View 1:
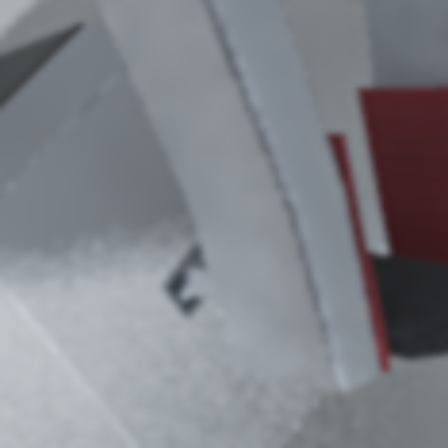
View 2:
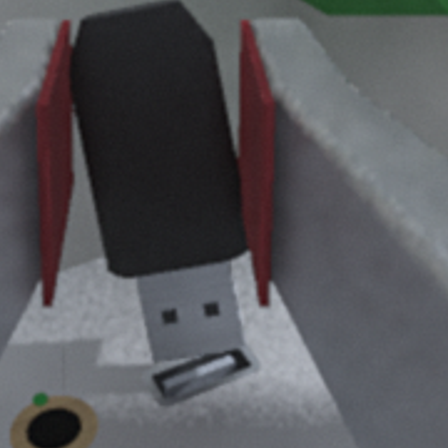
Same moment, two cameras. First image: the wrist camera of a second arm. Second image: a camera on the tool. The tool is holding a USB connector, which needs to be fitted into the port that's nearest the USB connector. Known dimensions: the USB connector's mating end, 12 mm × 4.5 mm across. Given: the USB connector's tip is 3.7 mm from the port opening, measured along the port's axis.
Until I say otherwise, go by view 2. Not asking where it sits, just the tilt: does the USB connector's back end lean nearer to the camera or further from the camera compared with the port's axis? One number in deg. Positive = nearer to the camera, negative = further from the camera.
-18
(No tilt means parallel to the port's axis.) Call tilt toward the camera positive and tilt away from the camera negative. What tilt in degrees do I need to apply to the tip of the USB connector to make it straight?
-18°
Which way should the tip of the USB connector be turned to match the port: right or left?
Left
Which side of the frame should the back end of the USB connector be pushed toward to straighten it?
Right
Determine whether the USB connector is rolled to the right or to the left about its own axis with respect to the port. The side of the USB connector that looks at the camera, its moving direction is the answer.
Left
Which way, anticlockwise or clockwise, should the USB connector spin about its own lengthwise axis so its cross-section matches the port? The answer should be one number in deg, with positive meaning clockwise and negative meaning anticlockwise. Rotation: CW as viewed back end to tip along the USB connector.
-24
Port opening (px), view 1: x=201, y=271
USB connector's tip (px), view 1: x=216, y=268
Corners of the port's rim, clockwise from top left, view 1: x=215, y=231, x=234, y=256, x=187, y=312, x=167, y=286
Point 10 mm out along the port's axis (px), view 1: x=244, y=263
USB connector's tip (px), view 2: x=199, y=348
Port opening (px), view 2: x=201, y=371
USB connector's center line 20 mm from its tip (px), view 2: x=168, y=197
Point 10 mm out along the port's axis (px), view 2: x=195, y=309
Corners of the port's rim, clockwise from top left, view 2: x=150, y=376, x=235, y=342, x=253, y=366, x=165, y=401
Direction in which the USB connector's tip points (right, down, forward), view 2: [0.20, 0.98, 0.08]
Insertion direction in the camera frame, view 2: [0.09, 0.92, 0.39]
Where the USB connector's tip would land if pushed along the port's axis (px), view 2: x=201, y=371
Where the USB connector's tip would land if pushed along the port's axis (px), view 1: x=201, y=271
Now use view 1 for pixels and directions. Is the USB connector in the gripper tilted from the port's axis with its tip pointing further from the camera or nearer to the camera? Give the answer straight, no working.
Nearer
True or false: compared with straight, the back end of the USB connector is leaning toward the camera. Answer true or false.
false
